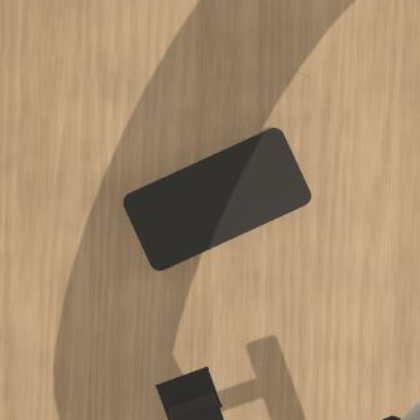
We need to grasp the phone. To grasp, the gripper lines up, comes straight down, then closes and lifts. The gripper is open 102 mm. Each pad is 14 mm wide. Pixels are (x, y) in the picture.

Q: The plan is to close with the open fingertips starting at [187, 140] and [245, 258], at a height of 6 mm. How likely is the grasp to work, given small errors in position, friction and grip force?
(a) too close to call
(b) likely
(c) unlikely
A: a
